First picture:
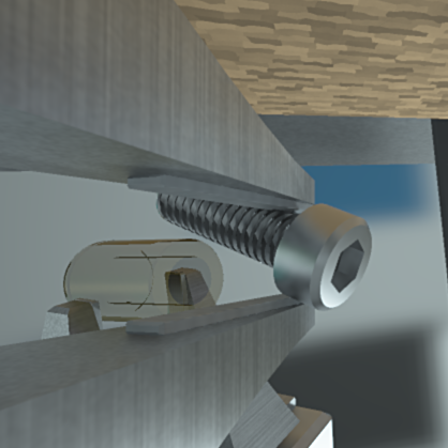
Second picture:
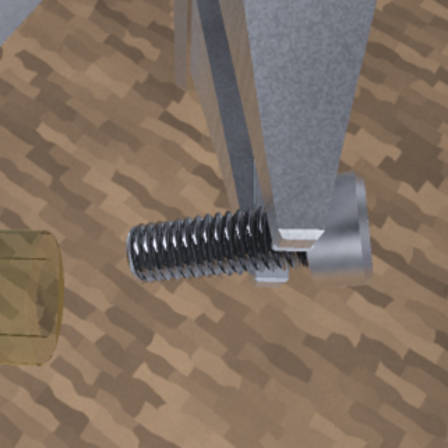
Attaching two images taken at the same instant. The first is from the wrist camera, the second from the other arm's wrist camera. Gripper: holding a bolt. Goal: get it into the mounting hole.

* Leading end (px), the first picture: (182, 197)
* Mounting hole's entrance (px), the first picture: (191, 280)
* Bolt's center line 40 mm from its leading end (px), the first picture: (343, 264)
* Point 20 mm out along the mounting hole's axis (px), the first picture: (260, 281)
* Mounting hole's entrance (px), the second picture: (48, 297)
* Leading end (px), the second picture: (138, 254)
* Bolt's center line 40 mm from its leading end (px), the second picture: (361, 227)
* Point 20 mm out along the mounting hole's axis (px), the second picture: (175, 302)
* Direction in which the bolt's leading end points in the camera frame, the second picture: [-0.89, 0.09, 0.45]
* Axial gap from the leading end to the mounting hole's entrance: 12.0 mm
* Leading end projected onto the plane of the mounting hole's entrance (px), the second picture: (78, 252)
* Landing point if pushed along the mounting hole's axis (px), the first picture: (137, 199)
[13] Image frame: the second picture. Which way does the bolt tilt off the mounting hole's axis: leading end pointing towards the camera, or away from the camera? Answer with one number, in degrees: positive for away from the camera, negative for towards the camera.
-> +20
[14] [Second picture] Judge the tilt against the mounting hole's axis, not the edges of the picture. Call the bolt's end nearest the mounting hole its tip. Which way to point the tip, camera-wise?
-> Toward the camera.
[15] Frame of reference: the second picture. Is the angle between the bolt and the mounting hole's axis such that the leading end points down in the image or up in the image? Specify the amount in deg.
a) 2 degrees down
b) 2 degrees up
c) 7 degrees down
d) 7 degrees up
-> c
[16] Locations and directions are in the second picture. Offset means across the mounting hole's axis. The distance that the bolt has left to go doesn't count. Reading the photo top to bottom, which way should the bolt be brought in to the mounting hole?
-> Toward the bottom
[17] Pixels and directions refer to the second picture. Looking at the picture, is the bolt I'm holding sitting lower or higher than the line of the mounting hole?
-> higher
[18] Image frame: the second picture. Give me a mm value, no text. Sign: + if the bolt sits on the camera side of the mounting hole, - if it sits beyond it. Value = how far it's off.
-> -21.7
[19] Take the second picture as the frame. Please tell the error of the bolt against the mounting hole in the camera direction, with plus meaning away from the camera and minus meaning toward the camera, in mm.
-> +21.7 mm
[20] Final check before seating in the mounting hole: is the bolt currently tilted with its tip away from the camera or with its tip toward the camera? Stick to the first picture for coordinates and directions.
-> It is tilted with its tip 2° away from the camera.
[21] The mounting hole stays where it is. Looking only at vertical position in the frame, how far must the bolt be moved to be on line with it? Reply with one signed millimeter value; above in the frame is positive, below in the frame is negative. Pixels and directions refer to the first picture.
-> -19.2 mm
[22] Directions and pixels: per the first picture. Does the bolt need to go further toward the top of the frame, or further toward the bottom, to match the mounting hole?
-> Further toward the bottom
